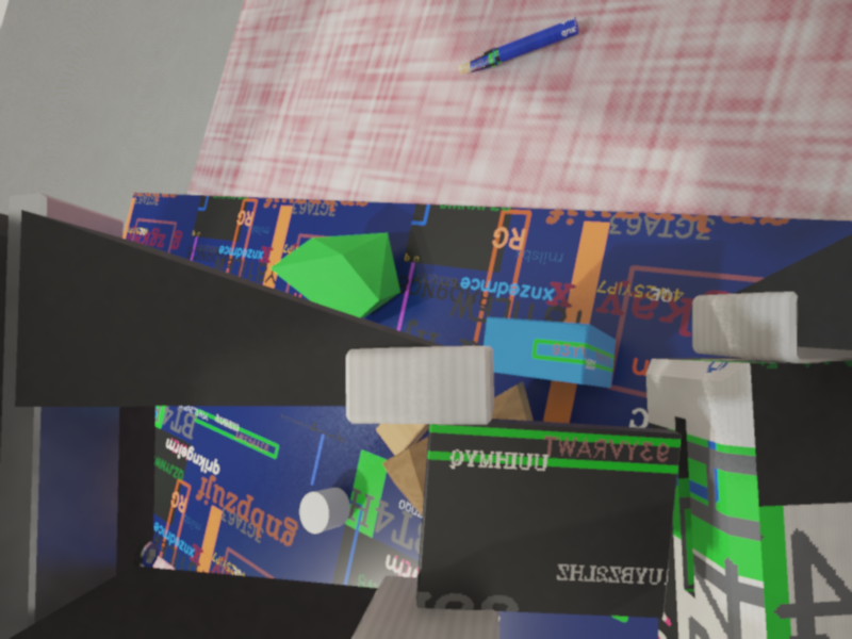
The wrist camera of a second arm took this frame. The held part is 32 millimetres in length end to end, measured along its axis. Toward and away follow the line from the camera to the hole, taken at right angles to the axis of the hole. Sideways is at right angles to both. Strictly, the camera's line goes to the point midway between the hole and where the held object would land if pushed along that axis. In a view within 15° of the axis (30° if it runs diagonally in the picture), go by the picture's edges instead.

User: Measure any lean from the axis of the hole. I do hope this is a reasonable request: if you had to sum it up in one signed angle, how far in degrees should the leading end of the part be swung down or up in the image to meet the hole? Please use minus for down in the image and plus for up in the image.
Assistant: +5°
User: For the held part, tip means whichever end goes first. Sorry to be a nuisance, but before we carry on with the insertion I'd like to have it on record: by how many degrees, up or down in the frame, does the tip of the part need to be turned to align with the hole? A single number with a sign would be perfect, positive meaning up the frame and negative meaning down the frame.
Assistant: +5°
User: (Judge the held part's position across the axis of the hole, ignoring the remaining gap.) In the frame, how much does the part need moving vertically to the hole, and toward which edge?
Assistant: 2.2 mm, toward the top edge
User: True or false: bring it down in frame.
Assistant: False
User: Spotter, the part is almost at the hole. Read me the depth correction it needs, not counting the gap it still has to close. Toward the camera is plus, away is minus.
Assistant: -5.6 mm
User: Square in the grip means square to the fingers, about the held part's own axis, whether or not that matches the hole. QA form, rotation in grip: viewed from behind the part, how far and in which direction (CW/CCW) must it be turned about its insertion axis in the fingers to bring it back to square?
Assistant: 6° CCW
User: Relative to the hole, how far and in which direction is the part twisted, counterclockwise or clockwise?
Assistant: It's twisted 6° clockwise.
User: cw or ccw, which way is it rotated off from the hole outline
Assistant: cw
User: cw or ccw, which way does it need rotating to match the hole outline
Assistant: ccw
